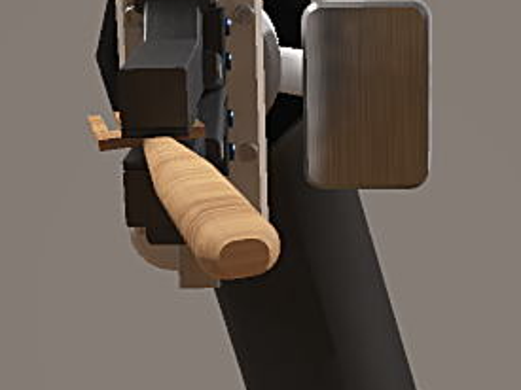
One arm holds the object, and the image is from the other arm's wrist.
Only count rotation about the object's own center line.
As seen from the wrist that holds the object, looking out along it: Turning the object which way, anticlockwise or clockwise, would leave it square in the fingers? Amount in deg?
5° anticlockwise
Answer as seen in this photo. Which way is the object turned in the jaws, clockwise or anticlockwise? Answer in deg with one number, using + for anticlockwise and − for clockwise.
5
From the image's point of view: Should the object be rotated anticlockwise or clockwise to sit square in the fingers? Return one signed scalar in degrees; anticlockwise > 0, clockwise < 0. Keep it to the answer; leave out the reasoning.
-5
